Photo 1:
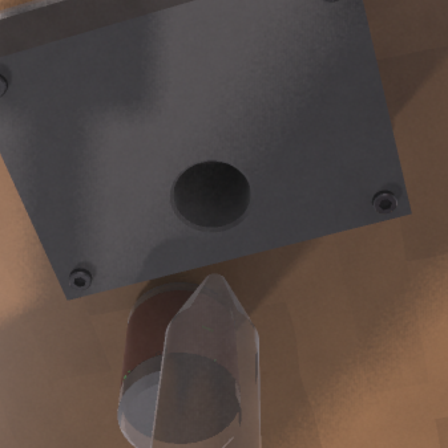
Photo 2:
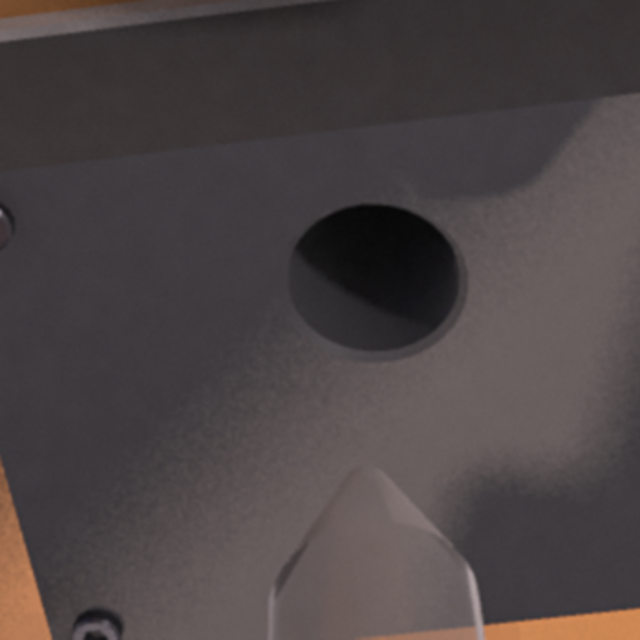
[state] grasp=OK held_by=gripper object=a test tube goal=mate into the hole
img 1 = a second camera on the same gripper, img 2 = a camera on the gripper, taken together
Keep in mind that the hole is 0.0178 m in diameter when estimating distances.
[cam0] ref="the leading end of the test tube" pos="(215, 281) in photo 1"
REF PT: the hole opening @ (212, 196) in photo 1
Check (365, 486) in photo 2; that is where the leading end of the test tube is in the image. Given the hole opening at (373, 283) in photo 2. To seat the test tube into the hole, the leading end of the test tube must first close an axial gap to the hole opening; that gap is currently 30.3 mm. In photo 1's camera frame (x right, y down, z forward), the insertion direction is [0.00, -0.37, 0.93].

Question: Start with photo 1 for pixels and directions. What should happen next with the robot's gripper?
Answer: Tilt the test tube's back end 4 degrees right and 3 degrees towards the camera, pivoting on its tip. Then guide it straight in.
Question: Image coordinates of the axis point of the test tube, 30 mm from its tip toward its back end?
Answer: (207, 416)
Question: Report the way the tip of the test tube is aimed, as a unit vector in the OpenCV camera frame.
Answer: [0.07, -0.41, 0.91]
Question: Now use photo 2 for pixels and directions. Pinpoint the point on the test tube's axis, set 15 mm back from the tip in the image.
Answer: (374, 611)
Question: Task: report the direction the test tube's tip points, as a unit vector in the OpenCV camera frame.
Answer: [-0.08, -0.33, 0.94]
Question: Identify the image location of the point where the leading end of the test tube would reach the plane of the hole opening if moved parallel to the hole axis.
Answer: (375, 286)
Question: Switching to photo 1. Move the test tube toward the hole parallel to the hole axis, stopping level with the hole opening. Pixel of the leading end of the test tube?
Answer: (211, 195)
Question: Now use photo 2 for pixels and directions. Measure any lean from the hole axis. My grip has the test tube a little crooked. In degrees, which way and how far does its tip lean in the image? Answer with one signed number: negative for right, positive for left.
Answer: 4°
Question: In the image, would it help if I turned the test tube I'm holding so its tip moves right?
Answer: Yes
